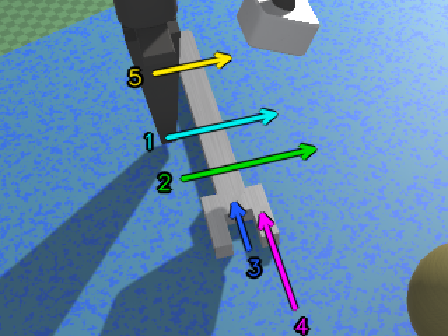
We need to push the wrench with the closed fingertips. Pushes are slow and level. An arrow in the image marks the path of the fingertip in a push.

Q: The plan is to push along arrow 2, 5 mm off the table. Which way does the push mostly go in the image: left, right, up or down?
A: right

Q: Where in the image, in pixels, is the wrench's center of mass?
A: (212, 136)

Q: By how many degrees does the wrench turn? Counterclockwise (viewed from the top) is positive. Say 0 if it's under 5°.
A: 35
